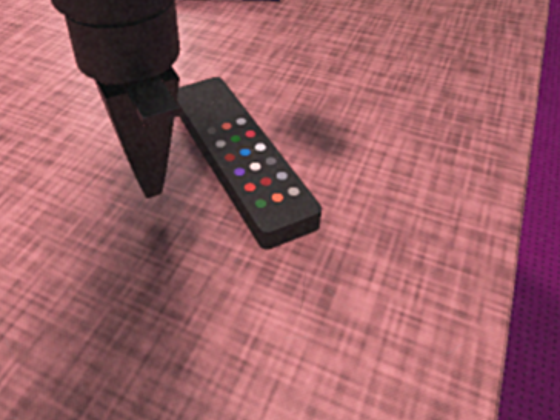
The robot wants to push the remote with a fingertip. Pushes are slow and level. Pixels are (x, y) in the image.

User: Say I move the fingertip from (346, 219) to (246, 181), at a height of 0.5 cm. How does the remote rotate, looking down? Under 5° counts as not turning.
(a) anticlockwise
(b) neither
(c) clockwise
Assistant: c
